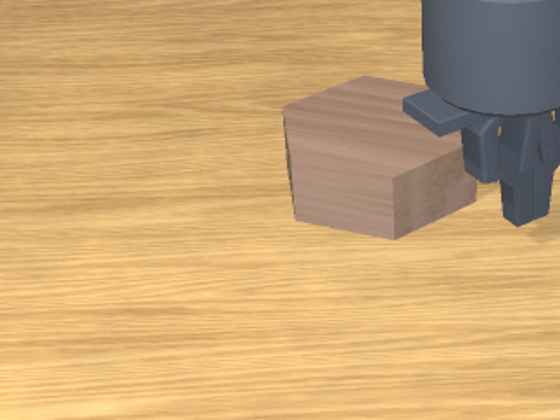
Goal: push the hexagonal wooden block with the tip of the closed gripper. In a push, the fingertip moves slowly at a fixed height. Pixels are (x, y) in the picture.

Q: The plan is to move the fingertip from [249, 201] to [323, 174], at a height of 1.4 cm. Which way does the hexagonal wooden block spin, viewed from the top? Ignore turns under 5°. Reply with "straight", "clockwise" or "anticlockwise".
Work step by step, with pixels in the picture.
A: In the picture, it goes mostly right.
The center of mass is at [378, 153].
The push's line passes through the center of mass.
Pushing right, through the center of mass, slides it with almost no turn.
Answer: straight
